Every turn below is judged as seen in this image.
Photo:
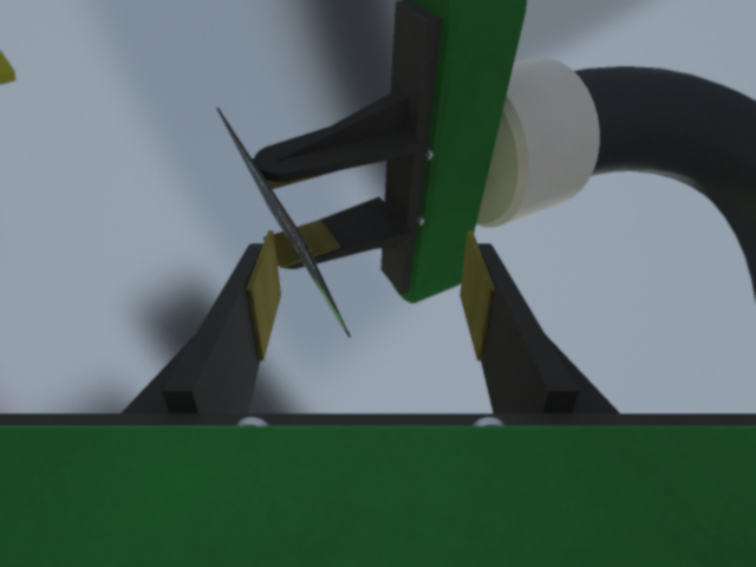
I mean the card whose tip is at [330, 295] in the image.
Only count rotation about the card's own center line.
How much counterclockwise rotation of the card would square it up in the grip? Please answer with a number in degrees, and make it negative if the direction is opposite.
-15

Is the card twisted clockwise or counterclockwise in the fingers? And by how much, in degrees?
Counterclockwise, 15°
